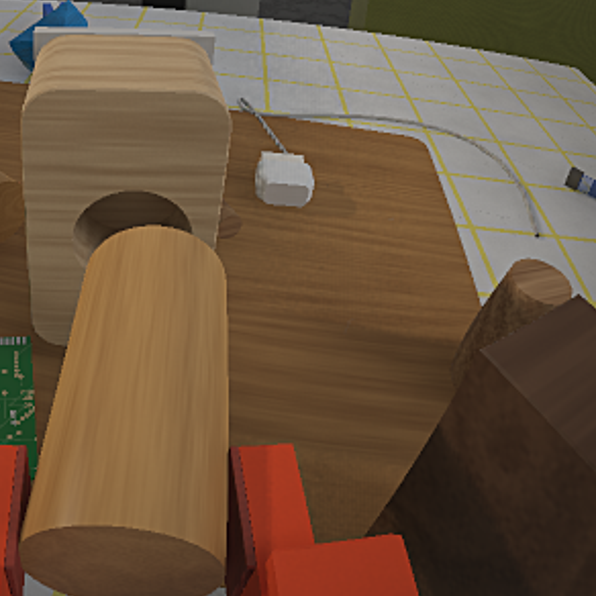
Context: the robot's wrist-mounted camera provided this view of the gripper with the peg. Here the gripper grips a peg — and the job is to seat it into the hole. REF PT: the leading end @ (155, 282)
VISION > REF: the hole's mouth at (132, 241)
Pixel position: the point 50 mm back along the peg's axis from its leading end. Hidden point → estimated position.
(130, 491)
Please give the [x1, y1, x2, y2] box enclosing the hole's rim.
[72, 190, 192, 286]
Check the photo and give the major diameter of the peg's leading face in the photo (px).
140 px
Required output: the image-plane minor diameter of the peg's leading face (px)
106 px
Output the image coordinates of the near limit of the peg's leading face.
(153, 225)
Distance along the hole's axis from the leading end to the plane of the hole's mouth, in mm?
41 mm
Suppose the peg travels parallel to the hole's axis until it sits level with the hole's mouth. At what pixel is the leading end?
(146, 177)
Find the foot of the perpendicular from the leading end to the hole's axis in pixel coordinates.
(136, 351)
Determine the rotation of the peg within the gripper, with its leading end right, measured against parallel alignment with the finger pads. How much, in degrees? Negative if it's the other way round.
7
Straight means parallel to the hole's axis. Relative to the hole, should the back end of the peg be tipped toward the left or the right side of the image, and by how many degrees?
Toward the right side, 7 degrees
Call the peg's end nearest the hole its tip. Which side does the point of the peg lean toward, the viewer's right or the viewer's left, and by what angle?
The viewer's right, 7°
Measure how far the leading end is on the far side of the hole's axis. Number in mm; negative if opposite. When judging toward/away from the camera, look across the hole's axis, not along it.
-21
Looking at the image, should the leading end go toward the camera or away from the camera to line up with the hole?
away
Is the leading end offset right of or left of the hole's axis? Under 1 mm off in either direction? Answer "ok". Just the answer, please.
right
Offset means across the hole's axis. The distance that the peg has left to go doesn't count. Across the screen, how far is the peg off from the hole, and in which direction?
5 mm to the right
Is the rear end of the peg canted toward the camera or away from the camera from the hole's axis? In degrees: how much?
toward, 1 degree
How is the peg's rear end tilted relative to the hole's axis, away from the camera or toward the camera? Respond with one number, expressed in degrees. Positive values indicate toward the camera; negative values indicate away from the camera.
1
